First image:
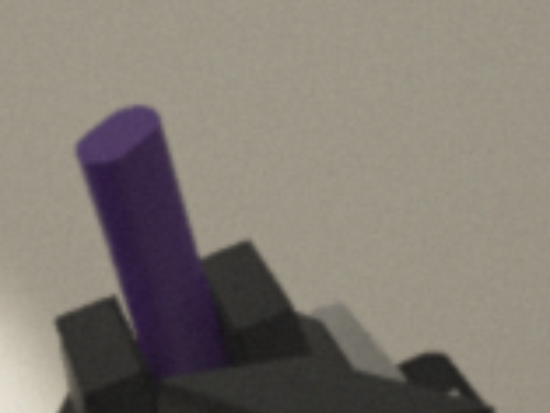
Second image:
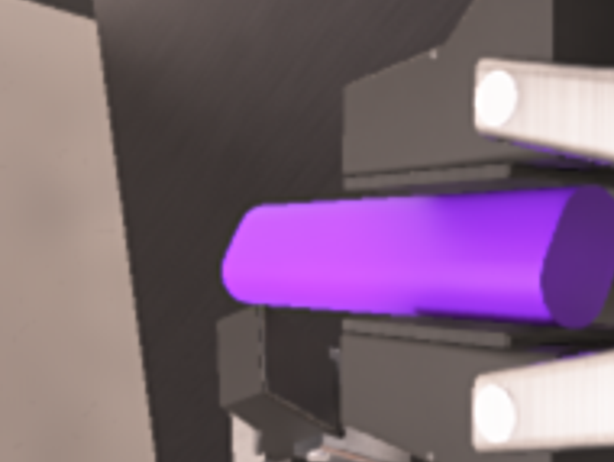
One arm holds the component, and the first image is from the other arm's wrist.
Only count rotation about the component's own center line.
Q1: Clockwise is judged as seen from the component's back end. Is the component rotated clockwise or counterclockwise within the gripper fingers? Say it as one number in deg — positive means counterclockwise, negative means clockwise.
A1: -27
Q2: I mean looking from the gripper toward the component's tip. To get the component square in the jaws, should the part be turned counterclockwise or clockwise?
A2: counterclockwise
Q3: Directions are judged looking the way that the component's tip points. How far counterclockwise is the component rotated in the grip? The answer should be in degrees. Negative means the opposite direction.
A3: -27
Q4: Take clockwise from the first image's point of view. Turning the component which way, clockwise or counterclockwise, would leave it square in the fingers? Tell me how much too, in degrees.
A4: 27 deg clockwise
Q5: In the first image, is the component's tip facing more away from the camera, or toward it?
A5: toward
